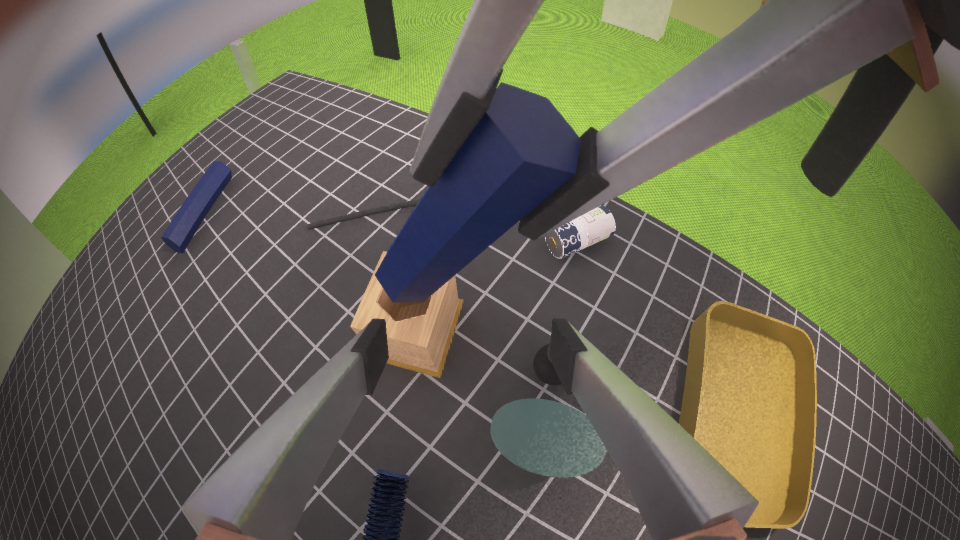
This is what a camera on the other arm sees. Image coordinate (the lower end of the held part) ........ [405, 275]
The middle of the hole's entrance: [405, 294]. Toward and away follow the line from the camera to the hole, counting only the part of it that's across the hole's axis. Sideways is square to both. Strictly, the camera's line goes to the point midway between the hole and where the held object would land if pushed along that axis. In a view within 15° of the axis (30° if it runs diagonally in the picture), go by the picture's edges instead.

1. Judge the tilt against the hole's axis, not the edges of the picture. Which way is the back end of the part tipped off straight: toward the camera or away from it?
The back end is tipped toward the camera.
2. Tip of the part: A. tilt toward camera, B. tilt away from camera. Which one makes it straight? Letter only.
A
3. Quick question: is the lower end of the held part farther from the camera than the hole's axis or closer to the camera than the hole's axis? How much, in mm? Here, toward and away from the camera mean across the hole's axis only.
Closer, 7.6 mm
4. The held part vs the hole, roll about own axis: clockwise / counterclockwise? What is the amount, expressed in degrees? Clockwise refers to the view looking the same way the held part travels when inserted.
Clockwise, 4.1°
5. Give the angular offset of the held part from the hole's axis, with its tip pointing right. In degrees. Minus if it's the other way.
-22.5
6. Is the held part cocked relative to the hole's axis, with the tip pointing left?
Yes
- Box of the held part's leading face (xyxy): [376, 249, 433, 302]
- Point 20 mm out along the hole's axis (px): [398, 275]
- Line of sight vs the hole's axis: 30.5°
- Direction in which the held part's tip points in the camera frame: [-0.46, 0.36, 0.81]
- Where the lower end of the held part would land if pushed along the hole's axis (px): [415, 303]
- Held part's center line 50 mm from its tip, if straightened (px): [381, 203]
